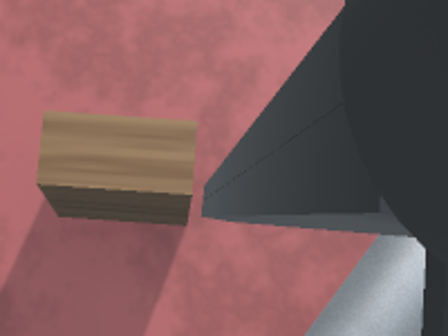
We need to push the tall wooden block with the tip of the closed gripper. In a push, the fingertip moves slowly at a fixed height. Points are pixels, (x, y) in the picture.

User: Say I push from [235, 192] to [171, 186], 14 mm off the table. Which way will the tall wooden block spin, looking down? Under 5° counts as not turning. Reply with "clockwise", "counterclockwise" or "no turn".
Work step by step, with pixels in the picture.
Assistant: In the picture, it goes mostly left.
The center of mass is at [121, 173]. Projected to the push's height, it's at [123, 184].
The push's line passes through the center of mass.
Pushing left, through the center of mass, slides it with almost no turn.
Answer: no turn
